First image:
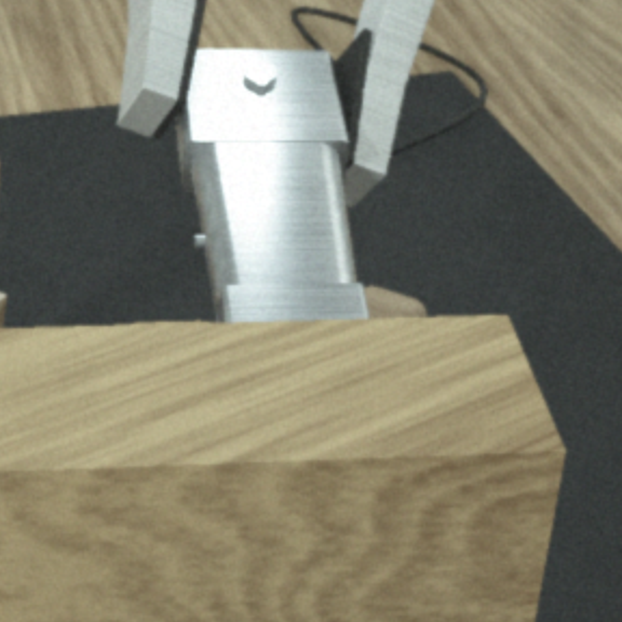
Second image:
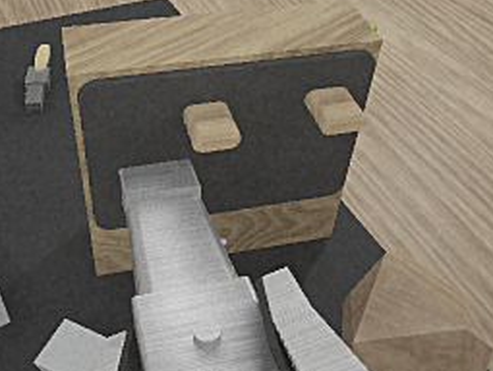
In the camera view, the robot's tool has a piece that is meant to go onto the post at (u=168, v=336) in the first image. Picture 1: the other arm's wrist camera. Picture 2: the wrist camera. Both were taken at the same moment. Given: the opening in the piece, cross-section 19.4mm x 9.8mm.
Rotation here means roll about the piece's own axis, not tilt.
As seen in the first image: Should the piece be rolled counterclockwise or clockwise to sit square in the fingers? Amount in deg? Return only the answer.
Clockwise, 21°
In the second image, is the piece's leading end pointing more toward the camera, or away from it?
Away
